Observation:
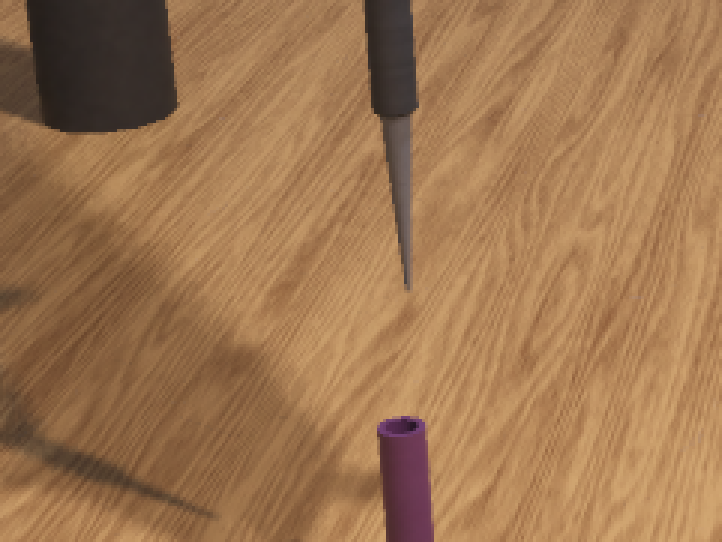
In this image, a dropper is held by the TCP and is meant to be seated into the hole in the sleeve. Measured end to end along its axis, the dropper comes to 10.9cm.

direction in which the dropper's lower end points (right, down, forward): [0.08, 0.87, 0.49]
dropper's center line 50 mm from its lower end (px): (394, 91)
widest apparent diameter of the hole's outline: 34 px
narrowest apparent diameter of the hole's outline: 14 px
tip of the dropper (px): (409, 291)
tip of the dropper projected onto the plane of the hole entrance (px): (419, 427)

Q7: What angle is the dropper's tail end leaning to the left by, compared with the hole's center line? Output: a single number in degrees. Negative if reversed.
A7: 0.0
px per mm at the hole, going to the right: 3.9

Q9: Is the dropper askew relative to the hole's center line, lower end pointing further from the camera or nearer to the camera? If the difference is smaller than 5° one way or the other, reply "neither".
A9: neither
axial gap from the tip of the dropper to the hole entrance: 36.7 mm
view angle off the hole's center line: 66.0°
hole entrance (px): (401, 426)
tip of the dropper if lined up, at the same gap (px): (391, 290)
